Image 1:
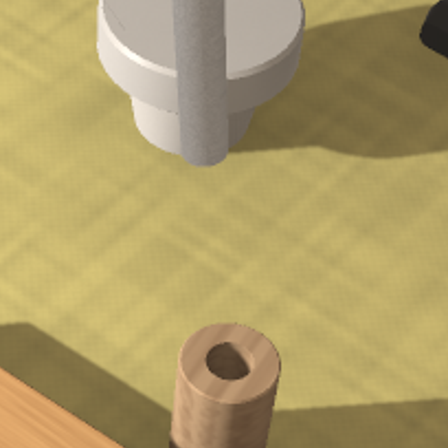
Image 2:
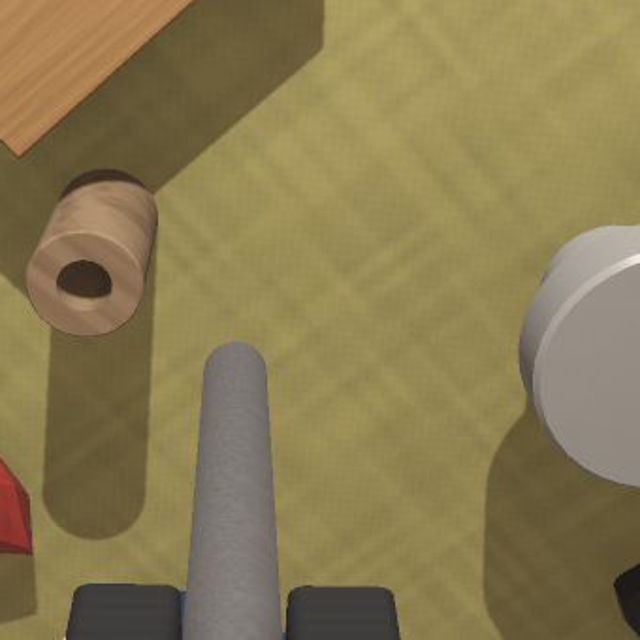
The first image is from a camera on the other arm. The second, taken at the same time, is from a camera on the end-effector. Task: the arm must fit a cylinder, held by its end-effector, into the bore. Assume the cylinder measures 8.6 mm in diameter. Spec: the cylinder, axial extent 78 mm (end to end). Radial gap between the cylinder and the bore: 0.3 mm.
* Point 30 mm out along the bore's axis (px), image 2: (51, 383)
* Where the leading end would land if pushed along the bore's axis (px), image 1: (193, 264)
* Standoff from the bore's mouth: 29 mm
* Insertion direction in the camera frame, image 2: [-0.02, -0.31, 0.95]
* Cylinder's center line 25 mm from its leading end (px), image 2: (234, 460)
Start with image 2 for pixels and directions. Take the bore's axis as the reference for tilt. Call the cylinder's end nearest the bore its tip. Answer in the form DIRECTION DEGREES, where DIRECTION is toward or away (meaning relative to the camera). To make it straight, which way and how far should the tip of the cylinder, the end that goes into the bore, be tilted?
toward 7
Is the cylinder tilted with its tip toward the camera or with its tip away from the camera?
It's tilted 7° with its tip away from the camera.
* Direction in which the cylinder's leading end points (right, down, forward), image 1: [0.08, 0.56, 0.83]
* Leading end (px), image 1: (205, 153)
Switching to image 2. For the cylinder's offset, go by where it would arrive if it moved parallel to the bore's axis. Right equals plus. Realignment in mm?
-24 mm
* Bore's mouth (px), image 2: (84, 285)
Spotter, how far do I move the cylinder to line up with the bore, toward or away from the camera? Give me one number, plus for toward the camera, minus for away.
-6 mm
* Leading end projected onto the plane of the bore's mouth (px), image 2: (237, 275)
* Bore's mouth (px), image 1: (229, 361)
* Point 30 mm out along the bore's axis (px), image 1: (246, 250)
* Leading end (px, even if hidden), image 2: (235, 368)
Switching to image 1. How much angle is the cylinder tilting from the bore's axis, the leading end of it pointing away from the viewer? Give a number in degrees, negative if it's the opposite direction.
2
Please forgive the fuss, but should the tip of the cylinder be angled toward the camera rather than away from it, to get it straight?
Yes
